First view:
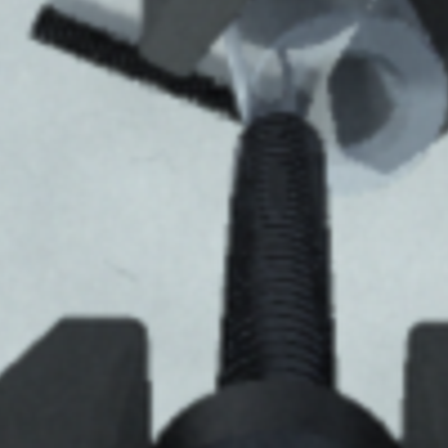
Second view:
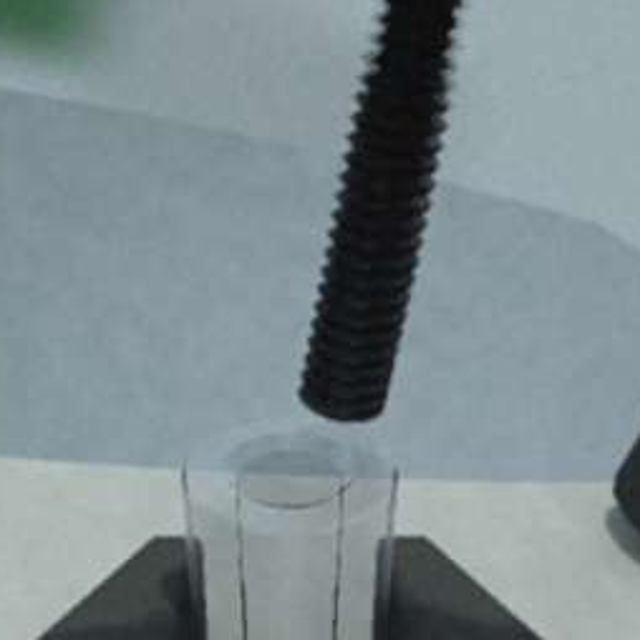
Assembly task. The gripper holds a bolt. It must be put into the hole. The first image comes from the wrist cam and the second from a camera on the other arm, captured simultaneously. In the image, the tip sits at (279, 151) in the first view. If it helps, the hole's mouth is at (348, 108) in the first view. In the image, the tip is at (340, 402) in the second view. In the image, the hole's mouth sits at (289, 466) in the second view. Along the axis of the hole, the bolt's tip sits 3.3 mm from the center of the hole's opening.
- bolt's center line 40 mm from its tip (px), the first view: (276, 413)
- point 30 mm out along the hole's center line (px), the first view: (423, 300)
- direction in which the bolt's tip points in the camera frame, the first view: [0.01, -0.31, 0.95]
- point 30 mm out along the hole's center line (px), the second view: (289, 99)
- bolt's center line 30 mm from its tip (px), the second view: (412, 55)
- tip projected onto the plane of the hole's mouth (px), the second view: (339, 435)
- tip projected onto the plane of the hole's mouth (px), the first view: (274, 133)
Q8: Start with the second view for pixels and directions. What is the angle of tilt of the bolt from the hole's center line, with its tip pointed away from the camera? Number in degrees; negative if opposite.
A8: 0
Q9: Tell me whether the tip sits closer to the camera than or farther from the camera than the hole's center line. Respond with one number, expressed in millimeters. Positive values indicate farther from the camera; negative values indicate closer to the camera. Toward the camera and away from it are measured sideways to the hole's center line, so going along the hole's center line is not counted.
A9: +5
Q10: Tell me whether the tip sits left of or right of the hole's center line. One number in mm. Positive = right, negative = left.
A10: +4
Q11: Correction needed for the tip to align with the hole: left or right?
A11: left
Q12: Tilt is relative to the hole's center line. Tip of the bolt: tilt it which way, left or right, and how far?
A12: 9° to the right
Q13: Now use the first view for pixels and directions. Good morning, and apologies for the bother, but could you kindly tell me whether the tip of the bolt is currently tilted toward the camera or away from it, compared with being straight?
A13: Away
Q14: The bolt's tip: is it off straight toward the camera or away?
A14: Away, by 7°.
